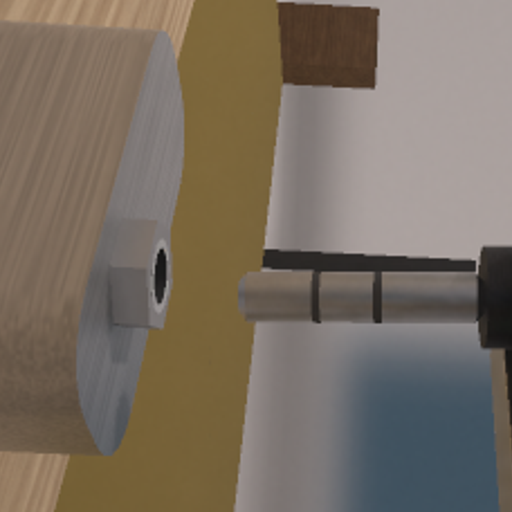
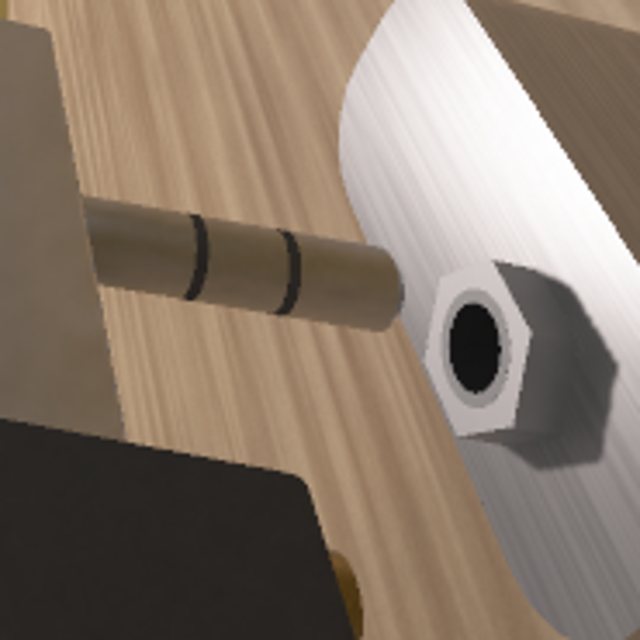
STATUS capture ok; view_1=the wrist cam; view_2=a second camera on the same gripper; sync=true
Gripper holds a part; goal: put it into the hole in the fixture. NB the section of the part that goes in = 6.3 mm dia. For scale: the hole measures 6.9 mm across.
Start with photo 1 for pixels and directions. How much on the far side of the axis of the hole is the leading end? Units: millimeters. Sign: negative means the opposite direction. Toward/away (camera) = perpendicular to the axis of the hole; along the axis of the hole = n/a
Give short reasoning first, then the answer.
Photo 1: leading end at [240, 296], hole at [160, 276]
Photo 2: leading end at [389, 291], hole at [474, 347]
Let g be the gap along the axis, d the offset away from photo 1's camera, and s the offset downward in photo 1
s ≈ 2.0 mm
In photo 1 it looks 9.8 mm out along the axis: 0.98 g + 0.22 d = 9.8
In photo 2 it looks -2.8 mm across the axis (down is positive): -0.99 d + 0.15 s = -2.8
Solving: g = 9.3 mm, d = 3.1 mm
Answer: 3.1
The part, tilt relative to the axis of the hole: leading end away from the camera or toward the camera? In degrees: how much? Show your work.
If it were straight, the part would be seen about 83° from end-on
It's seen about 80° from end-on
Its back end leans 83 - 80 = 3° toward the camera, so its leading end points away from the camera
Answer: 3 degrees away
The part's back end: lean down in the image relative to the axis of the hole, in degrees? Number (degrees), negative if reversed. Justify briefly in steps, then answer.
Leading end at [240, 296]
30 mm back along its center line: [482, 297]
If it were straight, that would be at [481, 309]
The difference has a component of 11.4 px up in the image
At about 8.03 px/mm, that's 11.4 / 8.03 = 1.4 mm
Its back end leans asin(1.4 / 30) = 3° that way, so its leading end points down in the image
Answer: -3
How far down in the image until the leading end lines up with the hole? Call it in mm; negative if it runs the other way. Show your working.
Leading end at [240, 296], hole at [160, 276]
Gap along the axis ≈ 9.4 mm
Pushed straight in, it lands at [165, 292]
Its miss has a component of 16.5 px down in the image
Scale that way ≈ 8.18 px/mm
Offset = 16.5 / 8.18 = 2.0 mm
Answer: -2.0
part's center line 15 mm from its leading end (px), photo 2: [211, 260]
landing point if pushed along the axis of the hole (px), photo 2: [495, 313]
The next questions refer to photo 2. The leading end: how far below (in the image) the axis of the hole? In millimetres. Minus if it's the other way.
-2.8
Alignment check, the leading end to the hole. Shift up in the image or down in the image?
down
